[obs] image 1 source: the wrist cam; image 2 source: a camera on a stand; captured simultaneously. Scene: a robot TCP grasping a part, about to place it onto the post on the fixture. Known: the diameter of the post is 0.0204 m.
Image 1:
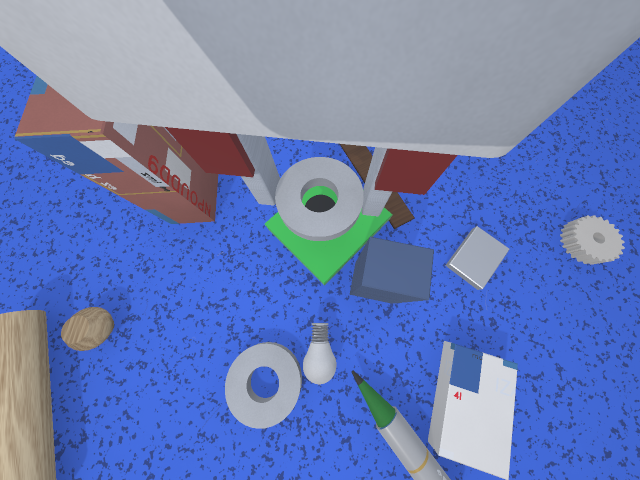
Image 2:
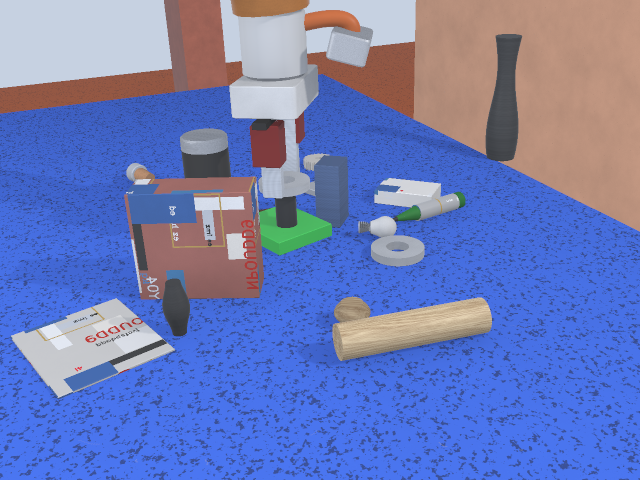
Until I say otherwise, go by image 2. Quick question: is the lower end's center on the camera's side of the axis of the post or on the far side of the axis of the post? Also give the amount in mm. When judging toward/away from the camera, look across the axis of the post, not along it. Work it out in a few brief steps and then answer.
Image 2: lower end at [284, 187], post at [285, 197]
Image 1: lower end at [320, 201], post at [320, 209]
Let g be the gap along the axis, d the offset away from image 2's camera, and s the offset to the right in image 2
s ≈ -0.1 mm
In image 2 it looks 9.2 mm out along the axis: 0.93 g + 0.37 d = 9.2
In image 1 it looks 0.0 mm across the axis (right is positive): 1.0 d + 0.08 s = 0.0
Solving: g = 9.9 mm, d = 0.0 mm
=> 0.0 mm
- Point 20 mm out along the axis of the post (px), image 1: [319, 193]
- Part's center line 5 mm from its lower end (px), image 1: [319, 197]
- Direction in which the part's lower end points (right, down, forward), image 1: [0.00, 0.26, 0.97]
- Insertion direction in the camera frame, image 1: [0.00, 0.26, 0.97]
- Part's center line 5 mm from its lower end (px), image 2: [284, 182]
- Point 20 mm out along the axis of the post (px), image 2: [284, 177]
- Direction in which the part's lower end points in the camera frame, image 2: [0.04, 0.91, 0.42]
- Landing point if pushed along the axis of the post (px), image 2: [285, 197]
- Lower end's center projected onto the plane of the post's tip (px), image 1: [320, 209]
